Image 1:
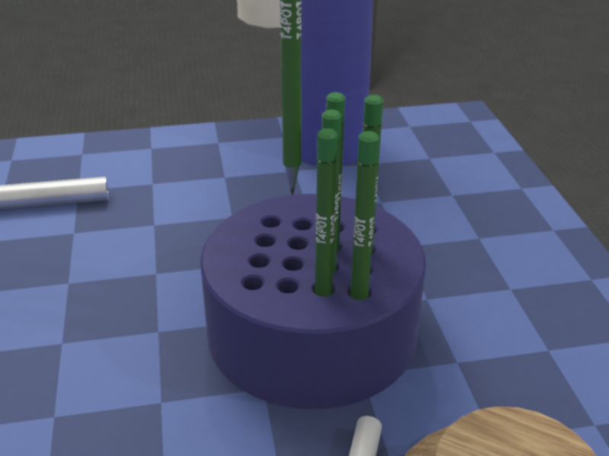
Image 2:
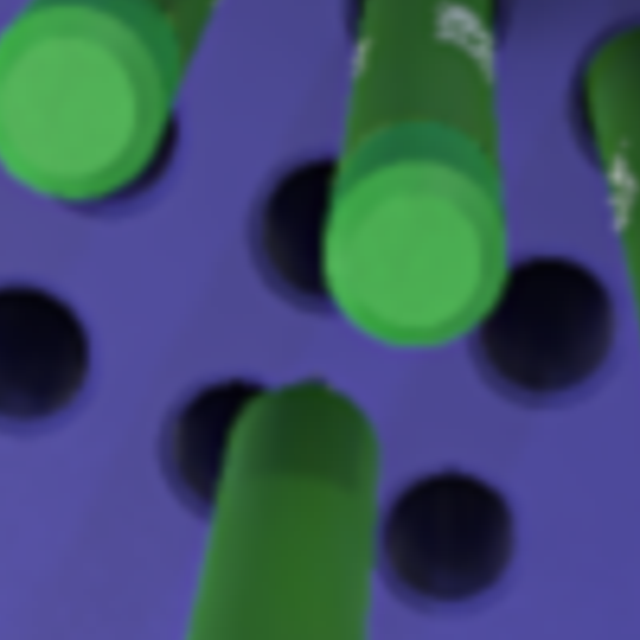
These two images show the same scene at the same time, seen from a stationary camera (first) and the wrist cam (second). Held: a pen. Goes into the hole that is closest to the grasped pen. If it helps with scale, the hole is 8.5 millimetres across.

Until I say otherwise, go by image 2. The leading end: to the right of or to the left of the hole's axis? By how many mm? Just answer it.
0.5 mm right

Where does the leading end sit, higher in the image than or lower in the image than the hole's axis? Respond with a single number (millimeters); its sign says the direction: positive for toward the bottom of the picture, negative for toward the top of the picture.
0.3
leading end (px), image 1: x=292, y=194
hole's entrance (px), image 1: x=293, y=263
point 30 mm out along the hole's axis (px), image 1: x=293, y=204
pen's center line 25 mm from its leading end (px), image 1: x=291, y=139
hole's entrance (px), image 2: x=329, y=231
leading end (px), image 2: x=317, y=379
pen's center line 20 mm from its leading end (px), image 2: x=300, y=488
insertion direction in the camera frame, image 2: [0.05, -0.47, 0.88]
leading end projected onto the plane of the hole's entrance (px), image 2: x=338, y=237
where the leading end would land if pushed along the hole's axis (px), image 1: x=292, y=264
